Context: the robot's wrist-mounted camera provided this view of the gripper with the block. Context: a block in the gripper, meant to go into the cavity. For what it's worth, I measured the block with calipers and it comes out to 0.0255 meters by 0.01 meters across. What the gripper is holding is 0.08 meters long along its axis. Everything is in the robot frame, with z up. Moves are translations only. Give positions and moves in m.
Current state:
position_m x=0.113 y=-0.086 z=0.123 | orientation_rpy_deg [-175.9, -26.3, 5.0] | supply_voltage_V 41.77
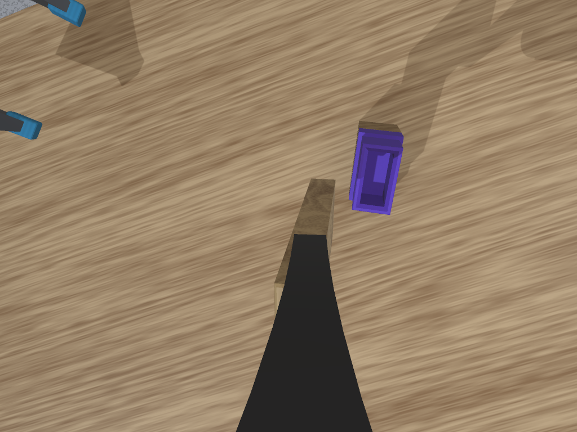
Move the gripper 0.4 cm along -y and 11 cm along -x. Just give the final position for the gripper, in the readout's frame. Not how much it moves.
x=0.003 y=-0.090 z=0.123
